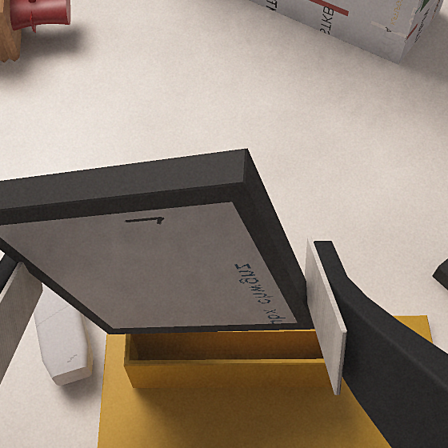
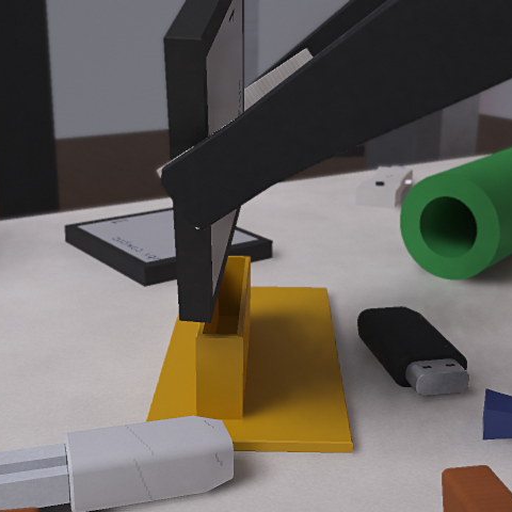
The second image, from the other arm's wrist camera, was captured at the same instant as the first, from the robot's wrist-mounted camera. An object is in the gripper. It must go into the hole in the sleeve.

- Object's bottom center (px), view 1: (207, 319)
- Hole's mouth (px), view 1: (232, 345)
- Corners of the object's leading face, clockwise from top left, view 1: (113, 310), (315, 302), (316, 329), (109, 335)
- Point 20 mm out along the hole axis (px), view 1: (233, 317)
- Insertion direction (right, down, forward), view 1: [0.05, 0.53, 0.85]
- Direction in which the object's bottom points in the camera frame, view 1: [0.34, 0.50, 0.80]
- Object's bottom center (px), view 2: (215, 251)
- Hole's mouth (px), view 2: (226, 290)
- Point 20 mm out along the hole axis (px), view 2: (226, 217)
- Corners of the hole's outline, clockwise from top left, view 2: (218, 256), (245, 257), (237, 334), (202, 333)
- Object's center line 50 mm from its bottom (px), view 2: (210, 63)
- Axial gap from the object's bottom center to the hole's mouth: 13 mm
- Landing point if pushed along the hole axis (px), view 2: (215, 299)
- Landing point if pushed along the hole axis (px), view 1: (208, 337)

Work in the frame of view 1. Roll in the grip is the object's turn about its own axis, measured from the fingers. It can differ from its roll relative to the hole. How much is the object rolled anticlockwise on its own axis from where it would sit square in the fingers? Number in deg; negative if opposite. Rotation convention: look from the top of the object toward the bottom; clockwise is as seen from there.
-5

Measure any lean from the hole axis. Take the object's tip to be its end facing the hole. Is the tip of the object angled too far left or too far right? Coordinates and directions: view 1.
Too far right

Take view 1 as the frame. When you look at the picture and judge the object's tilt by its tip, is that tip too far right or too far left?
The tip is too far right.

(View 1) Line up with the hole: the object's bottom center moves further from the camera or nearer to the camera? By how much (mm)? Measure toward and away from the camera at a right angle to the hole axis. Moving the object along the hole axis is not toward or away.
Nearer, 2 mm

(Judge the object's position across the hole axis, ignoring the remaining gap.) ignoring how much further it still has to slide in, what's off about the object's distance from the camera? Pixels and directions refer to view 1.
it's too far

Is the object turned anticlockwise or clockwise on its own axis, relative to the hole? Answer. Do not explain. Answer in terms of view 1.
Clockwise

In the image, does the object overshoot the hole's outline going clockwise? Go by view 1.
Yes.

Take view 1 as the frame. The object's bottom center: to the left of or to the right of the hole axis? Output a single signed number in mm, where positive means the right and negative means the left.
-7

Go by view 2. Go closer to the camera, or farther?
Farther.

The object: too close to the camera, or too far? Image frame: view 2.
Too close
